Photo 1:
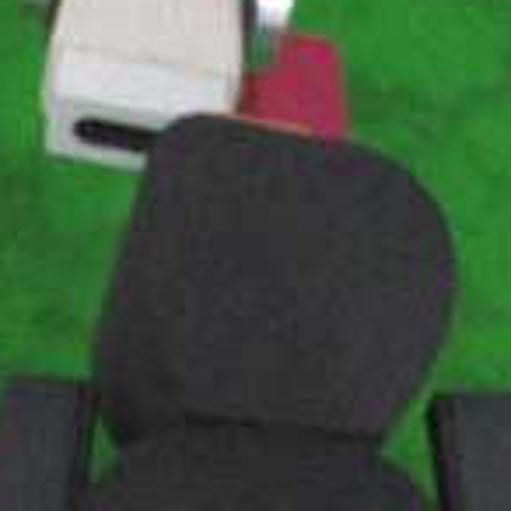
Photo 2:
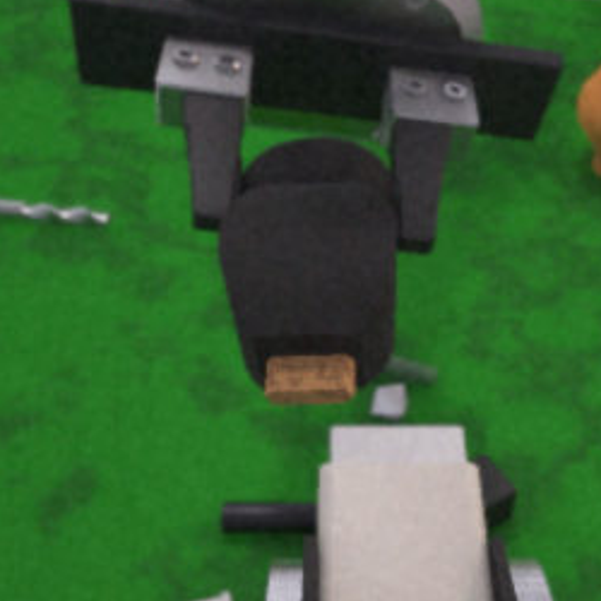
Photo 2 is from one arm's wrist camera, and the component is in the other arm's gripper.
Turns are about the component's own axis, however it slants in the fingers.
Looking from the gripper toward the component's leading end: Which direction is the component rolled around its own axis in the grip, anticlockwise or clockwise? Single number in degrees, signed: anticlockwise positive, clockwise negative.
-11
